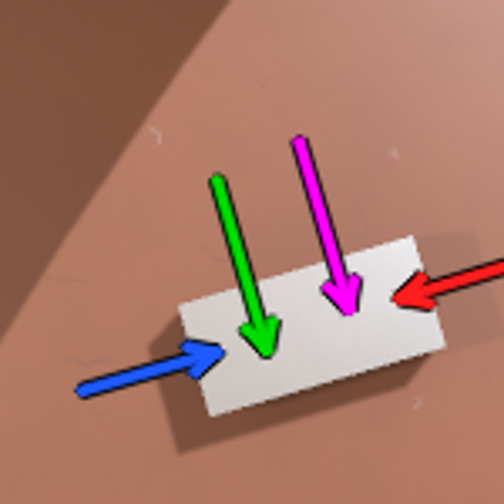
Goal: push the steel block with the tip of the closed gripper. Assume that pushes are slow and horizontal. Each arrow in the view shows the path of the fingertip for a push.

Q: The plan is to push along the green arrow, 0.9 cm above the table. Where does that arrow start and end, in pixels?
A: From [217, 180] to [267, 350]

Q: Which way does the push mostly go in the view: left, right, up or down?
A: down

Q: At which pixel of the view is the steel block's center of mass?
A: [312, 325]

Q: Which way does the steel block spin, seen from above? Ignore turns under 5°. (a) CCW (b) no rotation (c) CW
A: a
